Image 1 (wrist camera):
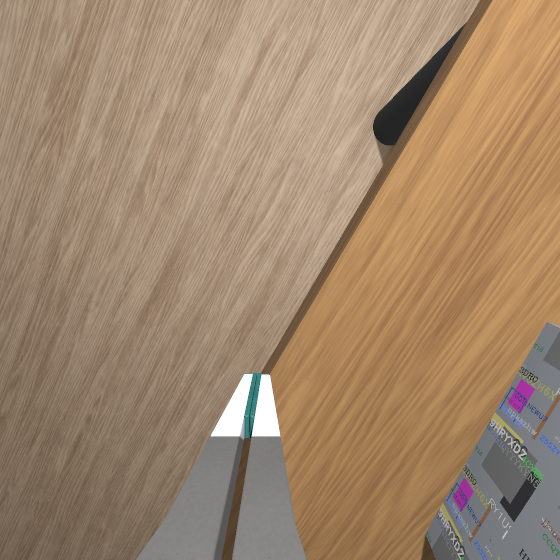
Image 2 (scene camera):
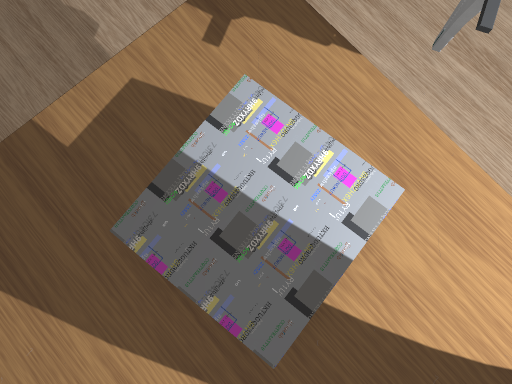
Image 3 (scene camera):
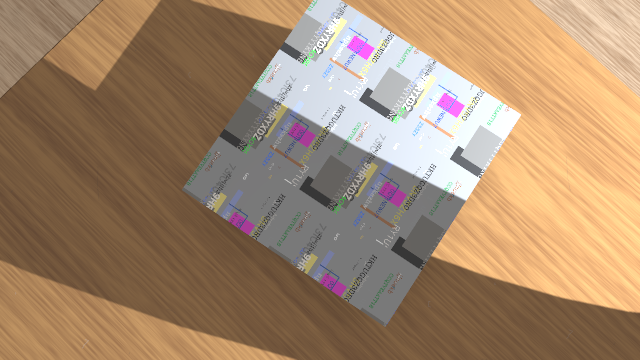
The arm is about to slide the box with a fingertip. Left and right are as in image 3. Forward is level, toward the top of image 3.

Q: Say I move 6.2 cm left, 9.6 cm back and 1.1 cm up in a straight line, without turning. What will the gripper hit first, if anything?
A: Nothing
